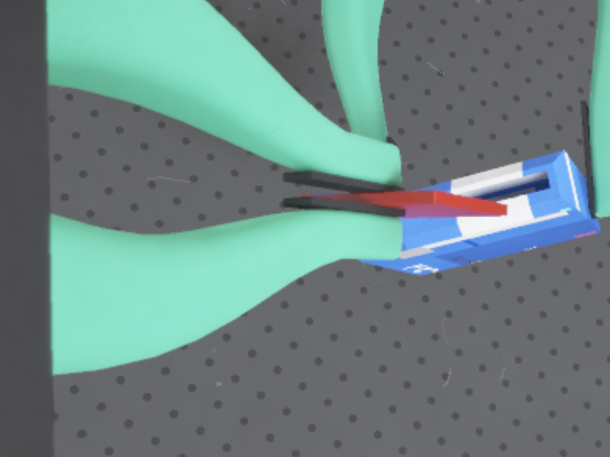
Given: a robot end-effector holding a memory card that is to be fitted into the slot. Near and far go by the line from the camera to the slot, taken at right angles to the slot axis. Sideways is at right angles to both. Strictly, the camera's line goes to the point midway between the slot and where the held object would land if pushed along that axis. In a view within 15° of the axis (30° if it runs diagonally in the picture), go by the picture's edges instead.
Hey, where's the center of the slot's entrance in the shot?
x=486, y=195
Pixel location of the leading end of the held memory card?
x=446, y=211
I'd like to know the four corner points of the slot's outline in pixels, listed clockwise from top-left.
x=425, y=202, x=546, y=170, x=550, y=188, x=429, y=219
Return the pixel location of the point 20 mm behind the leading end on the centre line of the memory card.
x=398, y=204
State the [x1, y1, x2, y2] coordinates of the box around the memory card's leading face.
[388, 204, 508, 218]
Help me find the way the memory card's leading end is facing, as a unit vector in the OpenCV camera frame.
[0.44, 0.00, 0.90]
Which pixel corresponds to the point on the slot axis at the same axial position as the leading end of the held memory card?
x=466, y=181
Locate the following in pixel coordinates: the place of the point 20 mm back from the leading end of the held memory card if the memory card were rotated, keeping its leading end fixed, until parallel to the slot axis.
x=413, y=195
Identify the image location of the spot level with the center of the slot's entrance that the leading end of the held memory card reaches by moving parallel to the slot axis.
x=468, y=222
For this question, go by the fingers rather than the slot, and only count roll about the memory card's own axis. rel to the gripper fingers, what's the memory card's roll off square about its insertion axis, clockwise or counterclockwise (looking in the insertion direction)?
clockwise
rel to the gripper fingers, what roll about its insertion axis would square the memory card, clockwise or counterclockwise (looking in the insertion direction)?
counterclockwise
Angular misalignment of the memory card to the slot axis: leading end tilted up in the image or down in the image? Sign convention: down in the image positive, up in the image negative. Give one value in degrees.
-7
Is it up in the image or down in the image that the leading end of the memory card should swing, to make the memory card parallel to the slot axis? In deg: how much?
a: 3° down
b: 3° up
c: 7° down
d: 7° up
c
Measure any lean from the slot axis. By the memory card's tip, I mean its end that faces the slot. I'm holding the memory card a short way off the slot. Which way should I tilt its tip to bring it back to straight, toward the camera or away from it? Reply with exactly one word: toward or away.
away
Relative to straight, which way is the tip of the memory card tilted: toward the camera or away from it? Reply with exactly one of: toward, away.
toward
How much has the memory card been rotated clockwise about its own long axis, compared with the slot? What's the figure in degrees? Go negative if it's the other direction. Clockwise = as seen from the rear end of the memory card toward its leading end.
14
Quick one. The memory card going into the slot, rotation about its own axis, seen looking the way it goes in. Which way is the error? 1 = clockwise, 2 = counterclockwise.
1
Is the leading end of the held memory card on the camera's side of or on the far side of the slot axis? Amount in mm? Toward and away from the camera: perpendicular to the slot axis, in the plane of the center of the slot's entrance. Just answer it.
0.3 mm to the far side
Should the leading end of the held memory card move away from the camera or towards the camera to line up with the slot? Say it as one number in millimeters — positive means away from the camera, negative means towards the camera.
-0.3
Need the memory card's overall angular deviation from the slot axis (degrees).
9
